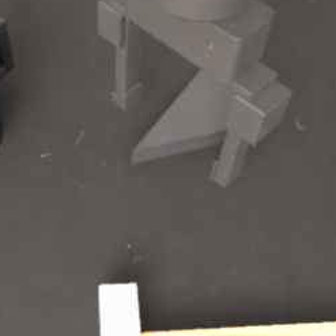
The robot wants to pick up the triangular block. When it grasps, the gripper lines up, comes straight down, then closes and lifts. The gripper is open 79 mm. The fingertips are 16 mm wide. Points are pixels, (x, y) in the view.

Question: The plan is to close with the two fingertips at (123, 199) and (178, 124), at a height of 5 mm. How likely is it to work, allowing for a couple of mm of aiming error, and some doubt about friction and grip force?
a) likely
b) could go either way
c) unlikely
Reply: c
